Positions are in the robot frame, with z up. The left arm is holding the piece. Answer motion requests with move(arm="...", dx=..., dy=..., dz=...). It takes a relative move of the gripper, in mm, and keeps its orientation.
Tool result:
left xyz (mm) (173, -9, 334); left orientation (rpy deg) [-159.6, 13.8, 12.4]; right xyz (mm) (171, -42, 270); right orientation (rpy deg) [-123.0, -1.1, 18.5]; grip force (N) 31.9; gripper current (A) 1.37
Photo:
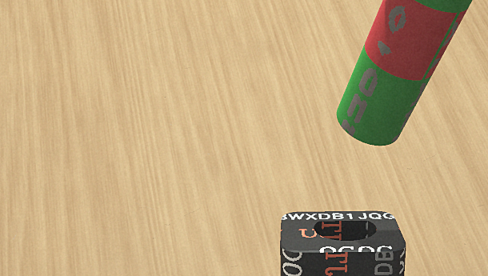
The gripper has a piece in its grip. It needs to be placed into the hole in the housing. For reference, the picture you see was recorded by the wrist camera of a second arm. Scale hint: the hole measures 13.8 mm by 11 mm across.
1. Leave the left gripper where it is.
move(arm="left", dx=0, dy=0, dz=0)
